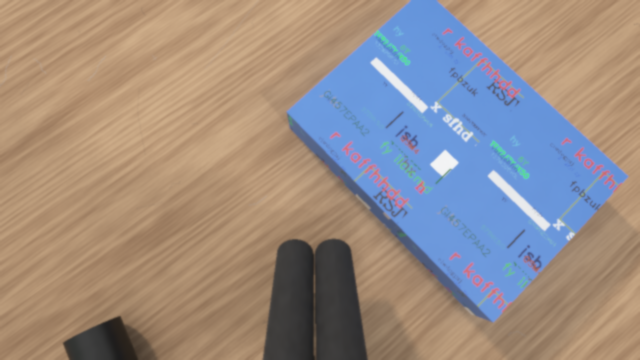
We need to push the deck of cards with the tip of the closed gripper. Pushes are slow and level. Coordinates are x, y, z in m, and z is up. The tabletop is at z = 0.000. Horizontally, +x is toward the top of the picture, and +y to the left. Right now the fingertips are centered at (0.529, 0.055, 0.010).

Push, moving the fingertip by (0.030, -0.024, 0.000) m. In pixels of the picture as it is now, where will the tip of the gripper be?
(390, 168)

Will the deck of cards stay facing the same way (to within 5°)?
No.
